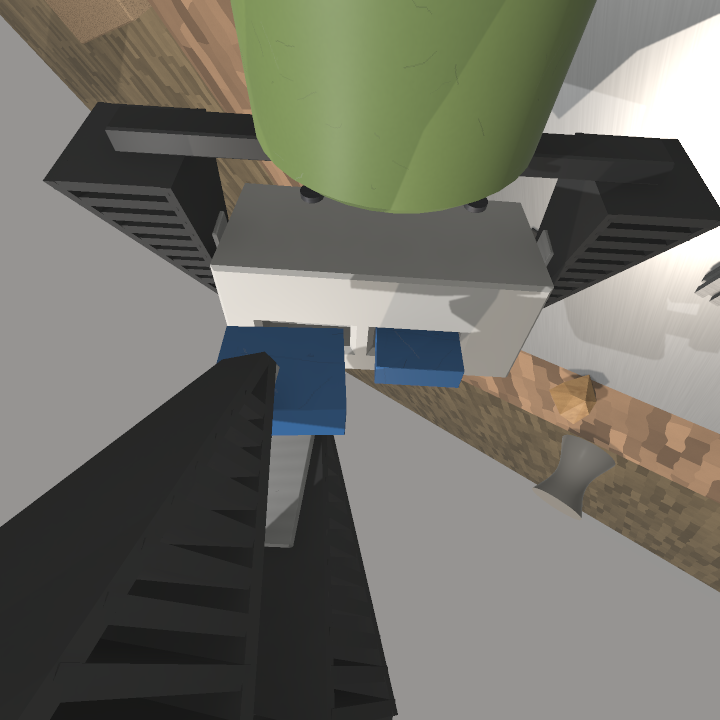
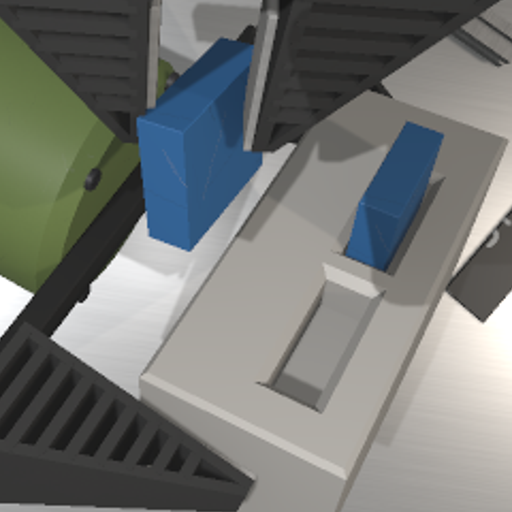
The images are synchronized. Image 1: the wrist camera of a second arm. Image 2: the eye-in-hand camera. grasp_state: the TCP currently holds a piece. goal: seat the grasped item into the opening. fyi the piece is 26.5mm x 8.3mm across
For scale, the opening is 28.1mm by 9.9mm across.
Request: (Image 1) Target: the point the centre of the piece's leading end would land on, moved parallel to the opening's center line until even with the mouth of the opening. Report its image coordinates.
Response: (300, 274)
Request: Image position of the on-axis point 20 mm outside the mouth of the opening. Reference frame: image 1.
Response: (298, 388)
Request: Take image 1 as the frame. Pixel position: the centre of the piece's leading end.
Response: (286, 340)
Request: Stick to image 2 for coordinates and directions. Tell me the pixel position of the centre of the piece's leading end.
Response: (207, 200)
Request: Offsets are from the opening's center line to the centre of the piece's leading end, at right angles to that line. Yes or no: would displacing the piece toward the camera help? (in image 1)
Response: No
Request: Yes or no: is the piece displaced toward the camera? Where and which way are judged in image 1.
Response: Yes
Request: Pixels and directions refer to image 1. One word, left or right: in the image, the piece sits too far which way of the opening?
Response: left
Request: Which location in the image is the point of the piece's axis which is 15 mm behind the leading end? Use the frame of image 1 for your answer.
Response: (281, 386)
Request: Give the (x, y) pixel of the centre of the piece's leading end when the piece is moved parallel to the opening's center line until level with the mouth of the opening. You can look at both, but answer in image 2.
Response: (203, 282)
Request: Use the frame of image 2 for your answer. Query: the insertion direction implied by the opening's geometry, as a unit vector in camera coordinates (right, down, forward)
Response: [0.00, 0.60, 0.80]
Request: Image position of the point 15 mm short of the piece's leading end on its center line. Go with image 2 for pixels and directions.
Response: (204, 131)
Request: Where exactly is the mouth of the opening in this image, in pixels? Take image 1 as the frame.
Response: (306, 338)
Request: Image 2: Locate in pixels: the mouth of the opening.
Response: (322, 333)
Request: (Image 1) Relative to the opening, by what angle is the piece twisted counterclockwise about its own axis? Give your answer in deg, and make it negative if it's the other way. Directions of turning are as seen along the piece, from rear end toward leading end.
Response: -1
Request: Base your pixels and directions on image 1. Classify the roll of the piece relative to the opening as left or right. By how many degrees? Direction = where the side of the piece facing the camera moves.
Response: 1° right
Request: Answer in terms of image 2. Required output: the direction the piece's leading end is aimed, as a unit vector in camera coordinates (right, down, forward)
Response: [0.06, 0.70, 0.71]
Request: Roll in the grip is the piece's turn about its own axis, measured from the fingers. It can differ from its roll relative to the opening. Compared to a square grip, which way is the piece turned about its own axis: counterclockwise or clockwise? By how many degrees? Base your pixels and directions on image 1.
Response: 29° clockwise
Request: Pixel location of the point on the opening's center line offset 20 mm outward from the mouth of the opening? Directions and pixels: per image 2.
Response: (338, 270)
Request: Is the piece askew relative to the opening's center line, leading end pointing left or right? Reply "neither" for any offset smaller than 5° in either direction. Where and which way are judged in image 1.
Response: neither
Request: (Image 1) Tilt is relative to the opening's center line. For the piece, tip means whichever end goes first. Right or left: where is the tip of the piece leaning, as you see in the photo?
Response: left
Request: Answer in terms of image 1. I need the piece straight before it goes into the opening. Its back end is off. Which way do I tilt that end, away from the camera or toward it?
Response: Away from the camera.
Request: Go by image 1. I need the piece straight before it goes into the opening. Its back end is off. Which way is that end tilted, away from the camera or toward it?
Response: Toward the camera.
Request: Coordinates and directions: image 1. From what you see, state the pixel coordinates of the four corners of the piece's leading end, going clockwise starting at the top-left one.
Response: (226, 325), (343, 327), (341, 353), (232, 352)
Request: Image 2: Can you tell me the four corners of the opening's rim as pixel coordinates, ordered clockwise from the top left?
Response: (327, 273), (373, 292), (316, 400), (267, 377)
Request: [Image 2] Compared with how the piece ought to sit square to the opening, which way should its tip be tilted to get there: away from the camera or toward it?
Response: Away from the camera
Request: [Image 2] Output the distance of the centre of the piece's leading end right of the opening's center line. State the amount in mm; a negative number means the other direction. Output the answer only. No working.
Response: -24.4
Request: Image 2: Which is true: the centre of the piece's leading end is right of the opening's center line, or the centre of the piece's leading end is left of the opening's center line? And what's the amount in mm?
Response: 24.4 mm left
